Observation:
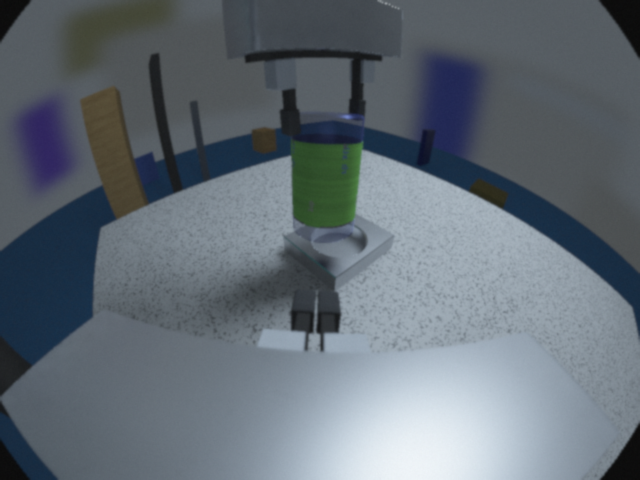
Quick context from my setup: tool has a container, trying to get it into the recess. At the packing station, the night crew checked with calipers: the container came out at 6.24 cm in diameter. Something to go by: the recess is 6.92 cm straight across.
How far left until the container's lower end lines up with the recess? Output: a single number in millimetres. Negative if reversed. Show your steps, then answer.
Lower end at [323, 227], recess at [338, 237]
Gap along the axis ≈ 36.5 mm
Pushed straight in, it lands at [322, 253]
Its miss has a component of 15.2 px left
Scale that way ≈ 0.85 px/mm
Offset = 15.2 / 0.85 = 17.9 mm
Answer: -17.9

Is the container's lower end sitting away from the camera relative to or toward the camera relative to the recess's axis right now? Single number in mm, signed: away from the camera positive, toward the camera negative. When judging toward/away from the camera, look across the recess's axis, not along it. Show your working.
Lower end at [323, 227], recess at [338, 237]
Gap along the axis ≈ 36.5 mm
Pushed straight in, it lands at [322, 253]
Its miss has a component of 17.1 px toward the camera
Scale that way ≈ 0.54 px/mm
Offset = 17.1 / 0.54 = 31.7 mm
Answer: -31.7

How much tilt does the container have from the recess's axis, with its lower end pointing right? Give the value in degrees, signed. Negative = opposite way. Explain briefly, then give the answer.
Lower end at [323, 227]
50 mm back along its center line: [325, 181]
If it were straight, that would be at [324, 182]
The difference has a component of 0.3 px right
At about 1.08 px/mm, that's 0.3 / 1.08 = 0.3 mm
Its upper end leans asin(0.3 / 50) = 0° that way
Answer: 0

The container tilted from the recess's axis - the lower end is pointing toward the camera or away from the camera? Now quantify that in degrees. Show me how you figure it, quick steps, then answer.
If it were straight, the container would be seen about 55° from end-on
It's seen about 59° from end-on
Its upper end leans 59 - 55 = 4° away from the camera, so its lower end points toward the camera
Answer: Toward, 4°

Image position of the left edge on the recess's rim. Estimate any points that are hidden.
[310, 235]

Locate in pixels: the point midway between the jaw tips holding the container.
[327, 124]

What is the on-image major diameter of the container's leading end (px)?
56 px

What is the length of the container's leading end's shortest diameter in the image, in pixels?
29 px

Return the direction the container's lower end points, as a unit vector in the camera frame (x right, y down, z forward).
[-0.02, 0.83, 0.56]
